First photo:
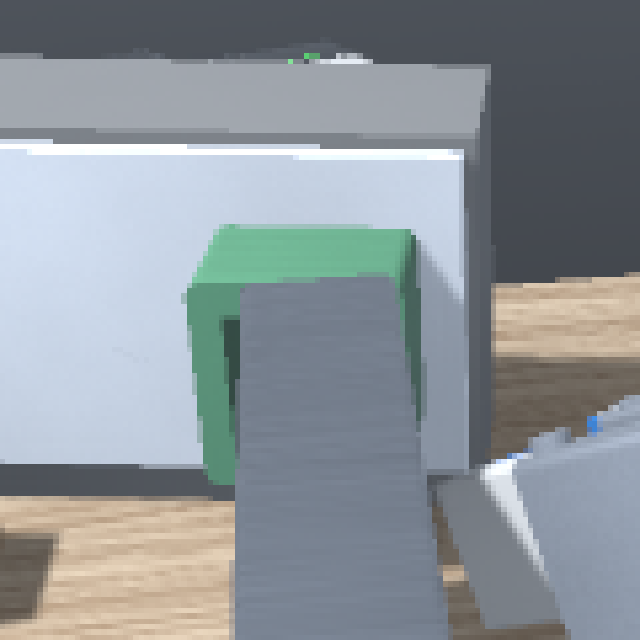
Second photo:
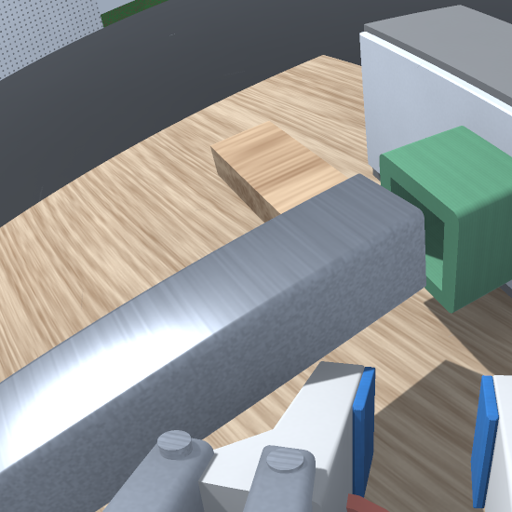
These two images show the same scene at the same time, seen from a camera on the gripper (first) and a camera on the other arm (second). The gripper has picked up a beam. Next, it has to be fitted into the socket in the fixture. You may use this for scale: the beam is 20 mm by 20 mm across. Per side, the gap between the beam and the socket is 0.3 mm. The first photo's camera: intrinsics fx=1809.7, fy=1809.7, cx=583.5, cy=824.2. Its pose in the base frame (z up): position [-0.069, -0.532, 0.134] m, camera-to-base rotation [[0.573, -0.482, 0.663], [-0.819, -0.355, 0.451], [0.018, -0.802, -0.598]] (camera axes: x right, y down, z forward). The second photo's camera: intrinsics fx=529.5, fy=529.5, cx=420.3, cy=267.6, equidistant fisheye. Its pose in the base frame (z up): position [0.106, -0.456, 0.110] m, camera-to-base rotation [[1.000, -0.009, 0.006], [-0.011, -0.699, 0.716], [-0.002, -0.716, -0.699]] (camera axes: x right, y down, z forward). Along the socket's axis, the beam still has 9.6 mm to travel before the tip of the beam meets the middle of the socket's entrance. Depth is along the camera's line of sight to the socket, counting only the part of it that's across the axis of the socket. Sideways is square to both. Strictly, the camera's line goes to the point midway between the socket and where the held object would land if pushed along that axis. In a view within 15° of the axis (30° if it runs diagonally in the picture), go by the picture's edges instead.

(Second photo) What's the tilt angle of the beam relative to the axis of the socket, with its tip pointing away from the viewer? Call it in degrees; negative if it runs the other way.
6
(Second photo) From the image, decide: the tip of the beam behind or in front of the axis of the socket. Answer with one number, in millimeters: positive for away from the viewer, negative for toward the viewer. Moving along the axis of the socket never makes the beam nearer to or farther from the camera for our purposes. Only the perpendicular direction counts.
-10.3
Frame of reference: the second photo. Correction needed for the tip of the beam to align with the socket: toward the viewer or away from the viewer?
Away
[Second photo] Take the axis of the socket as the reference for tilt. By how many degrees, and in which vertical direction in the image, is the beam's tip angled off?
6° up
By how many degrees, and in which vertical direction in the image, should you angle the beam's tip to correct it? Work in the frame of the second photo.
6° down
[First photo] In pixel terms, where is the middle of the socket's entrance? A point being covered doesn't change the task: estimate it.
(301, 389)
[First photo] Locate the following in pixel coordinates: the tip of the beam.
(325, 352)
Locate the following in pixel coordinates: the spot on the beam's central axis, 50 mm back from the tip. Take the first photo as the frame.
(337, 527)
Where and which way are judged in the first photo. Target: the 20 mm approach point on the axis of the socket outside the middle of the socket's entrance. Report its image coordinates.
(281, 450)
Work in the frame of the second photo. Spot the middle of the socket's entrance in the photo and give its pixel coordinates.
(416, 234)
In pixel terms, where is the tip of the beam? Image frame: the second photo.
(391, 230)
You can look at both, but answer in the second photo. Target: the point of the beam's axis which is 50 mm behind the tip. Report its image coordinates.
(175, 363)
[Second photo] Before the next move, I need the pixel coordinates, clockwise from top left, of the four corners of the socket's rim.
(390, 176), (444, 222), (441, 291), (393, 243)
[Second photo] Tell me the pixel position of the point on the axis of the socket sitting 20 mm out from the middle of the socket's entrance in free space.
(340, 269)
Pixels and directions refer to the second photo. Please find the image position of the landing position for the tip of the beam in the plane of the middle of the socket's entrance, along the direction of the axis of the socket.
(429, 213)
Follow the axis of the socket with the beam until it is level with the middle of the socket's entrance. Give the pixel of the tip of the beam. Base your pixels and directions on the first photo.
(334, 325)
